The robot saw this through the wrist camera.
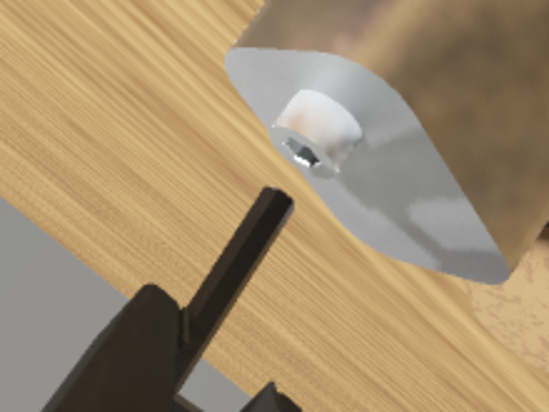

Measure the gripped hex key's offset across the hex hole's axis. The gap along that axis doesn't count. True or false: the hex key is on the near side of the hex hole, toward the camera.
True
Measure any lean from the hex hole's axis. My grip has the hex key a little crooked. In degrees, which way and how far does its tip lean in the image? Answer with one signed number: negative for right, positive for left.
3°
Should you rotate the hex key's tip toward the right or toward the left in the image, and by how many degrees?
Toward the right, 3°
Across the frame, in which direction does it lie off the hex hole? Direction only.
right
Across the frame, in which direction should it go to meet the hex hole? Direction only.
left
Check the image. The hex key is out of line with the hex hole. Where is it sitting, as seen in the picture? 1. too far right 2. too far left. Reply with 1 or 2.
1
